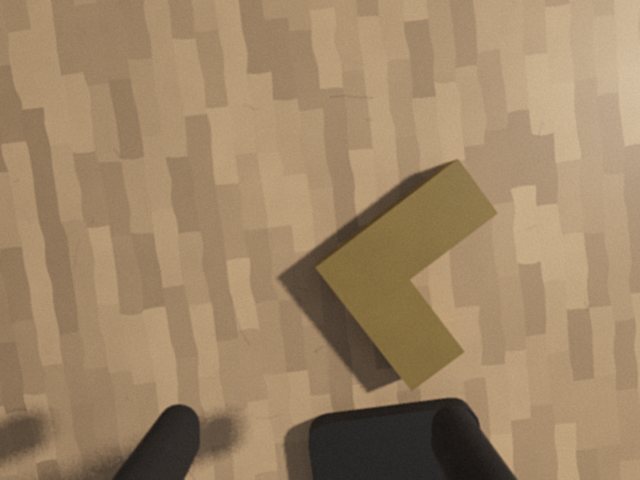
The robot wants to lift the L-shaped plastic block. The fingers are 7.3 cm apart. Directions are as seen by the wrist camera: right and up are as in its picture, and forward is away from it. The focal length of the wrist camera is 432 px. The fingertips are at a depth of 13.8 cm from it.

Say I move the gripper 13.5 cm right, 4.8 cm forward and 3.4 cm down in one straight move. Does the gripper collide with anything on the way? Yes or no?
No

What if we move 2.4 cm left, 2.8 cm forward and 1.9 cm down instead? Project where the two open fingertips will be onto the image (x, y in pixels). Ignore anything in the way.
(159, 448) and (349, 448)

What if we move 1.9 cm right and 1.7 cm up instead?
(262, 376) and (490, 377)

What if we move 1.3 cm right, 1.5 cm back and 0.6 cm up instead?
(233, 433) and (488, 433)

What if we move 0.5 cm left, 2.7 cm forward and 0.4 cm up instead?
(206, 389) and (398, 390)

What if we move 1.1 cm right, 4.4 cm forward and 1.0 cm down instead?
(256, 407) and (429, 408)

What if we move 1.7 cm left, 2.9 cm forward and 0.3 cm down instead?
(179, 404) and (367, 405)
